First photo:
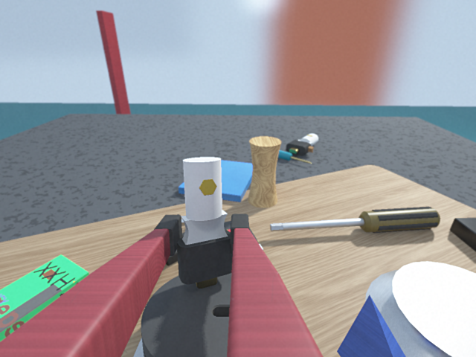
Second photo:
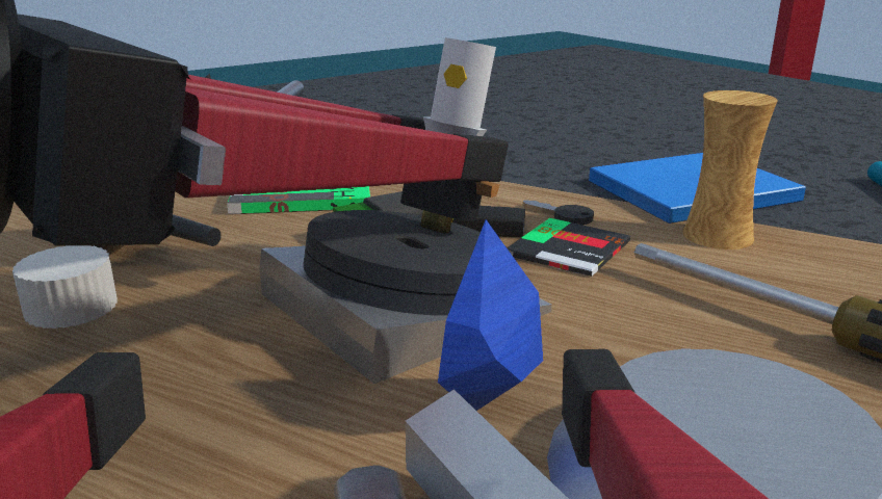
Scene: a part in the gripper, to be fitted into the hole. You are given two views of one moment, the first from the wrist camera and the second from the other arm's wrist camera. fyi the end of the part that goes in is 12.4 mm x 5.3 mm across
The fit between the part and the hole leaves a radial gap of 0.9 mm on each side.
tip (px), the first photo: (207, 284)
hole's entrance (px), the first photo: (226, 310)
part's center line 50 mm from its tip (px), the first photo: (203, 200)
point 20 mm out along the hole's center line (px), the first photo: (226, 275)
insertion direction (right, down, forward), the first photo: [0.00, 0.97, 0.25]
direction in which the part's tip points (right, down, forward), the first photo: [0.01, 0.98, 0.21]
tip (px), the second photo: (434, 229)
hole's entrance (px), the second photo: (411, 241)
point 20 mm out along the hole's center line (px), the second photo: (420, 188)
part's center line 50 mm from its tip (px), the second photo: (459, 101)
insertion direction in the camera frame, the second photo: [-0.16, 0.95, 0.28]
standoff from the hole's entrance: 0.3 mm
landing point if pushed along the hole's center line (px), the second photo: (434, 230)
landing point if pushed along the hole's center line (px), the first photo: (207, 284)

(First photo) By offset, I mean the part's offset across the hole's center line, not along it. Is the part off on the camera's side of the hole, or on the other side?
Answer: the other side

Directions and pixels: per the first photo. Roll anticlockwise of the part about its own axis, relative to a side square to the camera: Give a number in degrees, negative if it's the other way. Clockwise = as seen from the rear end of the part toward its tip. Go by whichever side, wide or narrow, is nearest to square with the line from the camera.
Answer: +18

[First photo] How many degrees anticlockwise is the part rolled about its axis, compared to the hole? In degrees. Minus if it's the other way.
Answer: +26

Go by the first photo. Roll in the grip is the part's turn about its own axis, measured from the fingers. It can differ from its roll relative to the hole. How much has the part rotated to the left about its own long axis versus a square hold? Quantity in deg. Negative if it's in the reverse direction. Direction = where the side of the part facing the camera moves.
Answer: -26

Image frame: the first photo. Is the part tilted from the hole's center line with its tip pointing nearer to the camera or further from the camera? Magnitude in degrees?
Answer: nearer, 2°

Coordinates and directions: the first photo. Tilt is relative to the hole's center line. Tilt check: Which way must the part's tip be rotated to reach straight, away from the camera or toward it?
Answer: The tip must be rotated 2° away from the camera.
